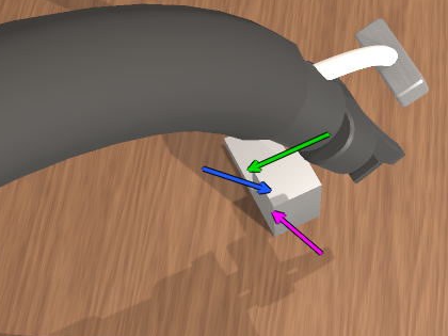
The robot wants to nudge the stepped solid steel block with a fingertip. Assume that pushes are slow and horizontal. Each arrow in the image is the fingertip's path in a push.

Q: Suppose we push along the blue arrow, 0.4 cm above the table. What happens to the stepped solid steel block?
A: It slides, and turns clockwise by about 10° (seen from above).
